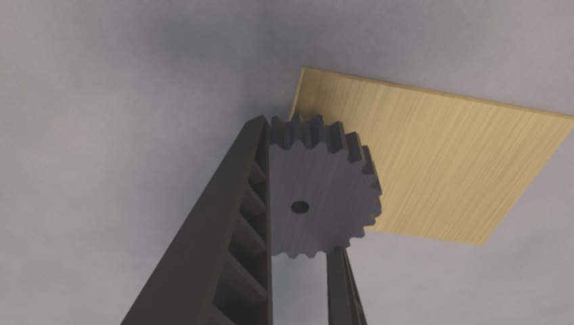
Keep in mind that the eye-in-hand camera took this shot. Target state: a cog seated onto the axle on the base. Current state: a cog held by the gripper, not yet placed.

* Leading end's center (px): x=299, y=177
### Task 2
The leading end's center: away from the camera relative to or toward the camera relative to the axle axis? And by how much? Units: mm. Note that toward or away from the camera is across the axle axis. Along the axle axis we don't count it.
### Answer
23 mm toward
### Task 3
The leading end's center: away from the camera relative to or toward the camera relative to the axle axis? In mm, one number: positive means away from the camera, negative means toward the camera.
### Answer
-23
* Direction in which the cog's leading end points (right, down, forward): [0.00, -0.62, 0.78]
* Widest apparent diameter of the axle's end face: 10 px
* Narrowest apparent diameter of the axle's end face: 7 px
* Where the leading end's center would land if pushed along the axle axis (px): x=299, y=176
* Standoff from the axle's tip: 0 mm
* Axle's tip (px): x=374, y=214
